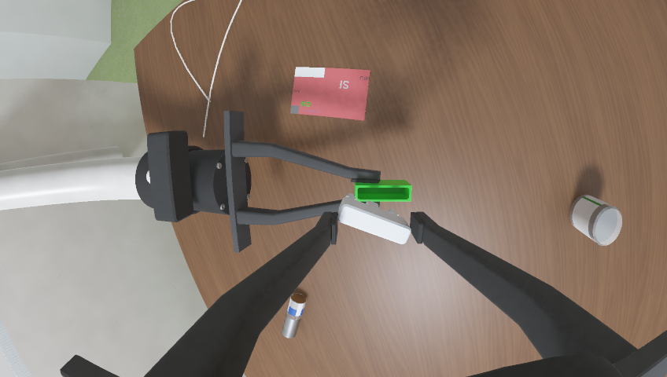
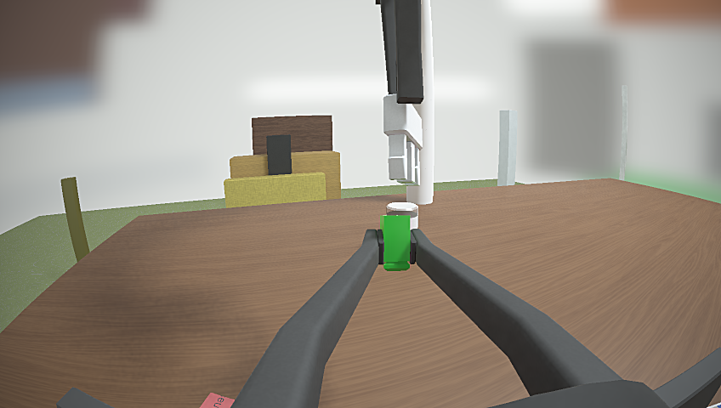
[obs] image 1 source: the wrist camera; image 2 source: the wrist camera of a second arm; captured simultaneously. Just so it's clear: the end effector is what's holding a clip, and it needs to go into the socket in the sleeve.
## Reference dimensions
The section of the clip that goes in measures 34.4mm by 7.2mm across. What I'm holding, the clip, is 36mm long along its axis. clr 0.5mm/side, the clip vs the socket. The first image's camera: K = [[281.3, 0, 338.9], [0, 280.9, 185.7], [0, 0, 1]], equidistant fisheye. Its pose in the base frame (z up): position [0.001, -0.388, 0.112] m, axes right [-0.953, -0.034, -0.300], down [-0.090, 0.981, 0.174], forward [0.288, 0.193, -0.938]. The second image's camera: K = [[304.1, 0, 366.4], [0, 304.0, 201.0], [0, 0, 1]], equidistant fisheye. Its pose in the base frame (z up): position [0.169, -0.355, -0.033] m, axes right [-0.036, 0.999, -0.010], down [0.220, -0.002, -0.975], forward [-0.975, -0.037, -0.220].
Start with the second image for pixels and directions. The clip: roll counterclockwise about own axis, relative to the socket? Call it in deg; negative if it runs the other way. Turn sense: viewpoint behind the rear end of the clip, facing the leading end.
-21
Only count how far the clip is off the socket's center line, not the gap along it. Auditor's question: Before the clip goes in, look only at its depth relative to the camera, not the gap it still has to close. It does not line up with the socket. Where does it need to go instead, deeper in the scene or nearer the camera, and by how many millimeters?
Deeper in the scene, 9 mm
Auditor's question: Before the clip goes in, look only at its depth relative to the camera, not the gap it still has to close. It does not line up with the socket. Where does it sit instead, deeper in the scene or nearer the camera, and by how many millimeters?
Nearer the camera, 9 mm
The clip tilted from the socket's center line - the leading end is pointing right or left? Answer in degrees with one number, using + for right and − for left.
0
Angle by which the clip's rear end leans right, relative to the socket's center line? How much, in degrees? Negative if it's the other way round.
0
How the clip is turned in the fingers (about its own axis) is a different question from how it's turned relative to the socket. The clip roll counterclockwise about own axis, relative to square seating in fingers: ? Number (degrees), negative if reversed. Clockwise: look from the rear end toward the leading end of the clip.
-21
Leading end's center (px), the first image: (370, 206)
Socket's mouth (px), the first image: (383, 193)
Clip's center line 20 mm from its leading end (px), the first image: (372, 216)
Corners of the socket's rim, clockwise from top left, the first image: (357, 187), (409, 187), (408, 199), (357, 199)
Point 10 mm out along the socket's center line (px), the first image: (385, 196)
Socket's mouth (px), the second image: (393, 215)
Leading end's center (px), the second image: (405, 182)
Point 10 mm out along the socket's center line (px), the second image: (393, 195)
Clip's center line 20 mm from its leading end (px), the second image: (405, 140)
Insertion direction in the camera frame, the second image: [0.00, 1.00, -0.05]
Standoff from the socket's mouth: 15 mm
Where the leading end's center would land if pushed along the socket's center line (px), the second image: (406, 215)
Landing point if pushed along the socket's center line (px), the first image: (368, 200)
